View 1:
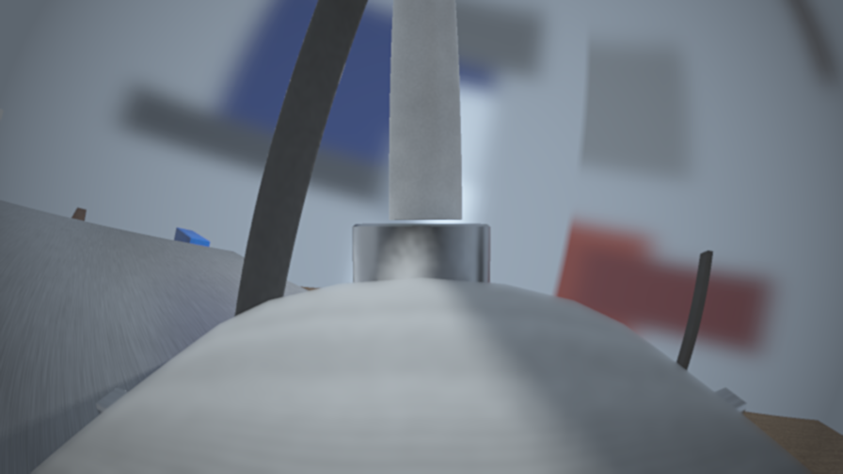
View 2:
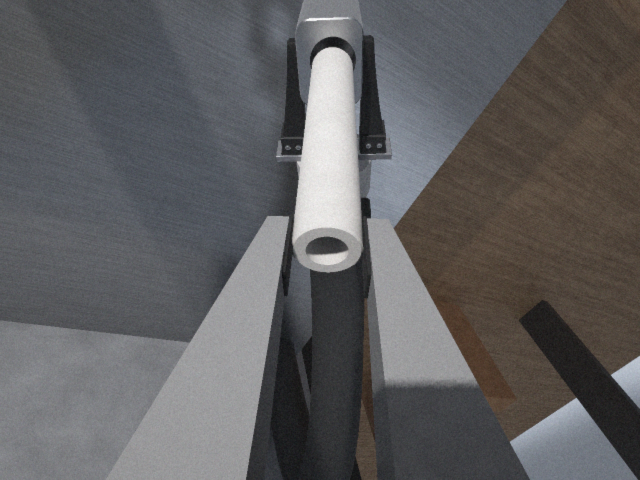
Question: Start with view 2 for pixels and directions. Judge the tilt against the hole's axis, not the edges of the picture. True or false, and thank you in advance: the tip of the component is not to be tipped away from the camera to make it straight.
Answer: False
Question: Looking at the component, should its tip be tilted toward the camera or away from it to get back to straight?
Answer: away
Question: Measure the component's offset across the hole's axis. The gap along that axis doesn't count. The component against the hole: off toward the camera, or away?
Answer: away
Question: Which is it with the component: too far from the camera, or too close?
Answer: Too far from the camera, 3.3 mm.
